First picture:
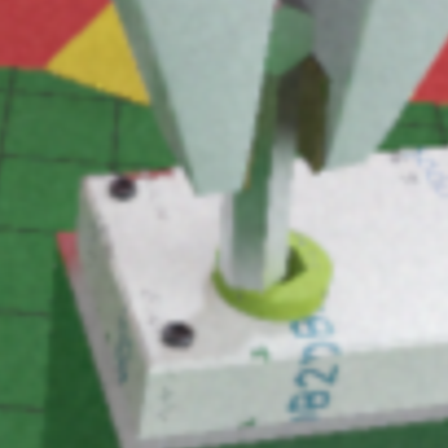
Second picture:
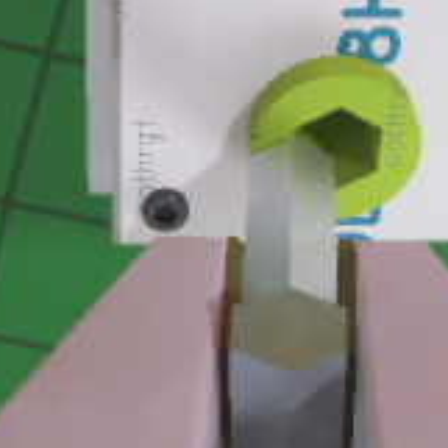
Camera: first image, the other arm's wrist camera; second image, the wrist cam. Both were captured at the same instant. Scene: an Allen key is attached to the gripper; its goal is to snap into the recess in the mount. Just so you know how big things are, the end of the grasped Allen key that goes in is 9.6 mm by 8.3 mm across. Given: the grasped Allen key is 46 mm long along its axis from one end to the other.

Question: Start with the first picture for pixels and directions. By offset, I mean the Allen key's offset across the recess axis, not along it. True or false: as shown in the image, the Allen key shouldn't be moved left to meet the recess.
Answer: True
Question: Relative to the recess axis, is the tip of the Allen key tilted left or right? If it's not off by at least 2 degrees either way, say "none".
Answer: Right
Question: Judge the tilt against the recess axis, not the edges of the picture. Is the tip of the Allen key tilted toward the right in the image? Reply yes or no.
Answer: yes
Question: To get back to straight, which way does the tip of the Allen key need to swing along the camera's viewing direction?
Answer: Toward the camera
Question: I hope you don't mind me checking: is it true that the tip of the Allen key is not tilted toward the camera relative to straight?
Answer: Yes
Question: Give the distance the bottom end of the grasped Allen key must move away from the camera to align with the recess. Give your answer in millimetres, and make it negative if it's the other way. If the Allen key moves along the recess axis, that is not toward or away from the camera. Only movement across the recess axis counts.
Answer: 4
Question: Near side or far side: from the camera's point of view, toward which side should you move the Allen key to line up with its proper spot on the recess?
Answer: Far side
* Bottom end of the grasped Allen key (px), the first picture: [251, 272]
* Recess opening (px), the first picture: [274, 261]
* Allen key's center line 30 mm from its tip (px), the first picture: [262, 97]
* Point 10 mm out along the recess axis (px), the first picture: [286, 207]
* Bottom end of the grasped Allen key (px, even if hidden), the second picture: [291, 173]
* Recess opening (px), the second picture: [336, 150]
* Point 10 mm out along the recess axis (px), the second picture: [349, 208]
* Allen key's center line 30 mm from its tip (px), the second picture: [287, 373]
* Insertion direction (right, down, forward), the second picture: [-0.10, -0.60, 0.80]
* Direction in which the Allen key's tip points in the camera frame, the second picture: [0.01, -0.59, 0.81]
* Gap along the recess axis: 1 mm
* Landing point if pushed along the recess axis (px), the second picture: [291, 170]
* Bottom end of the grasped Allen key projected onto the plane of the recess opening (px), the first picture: [250, 275]
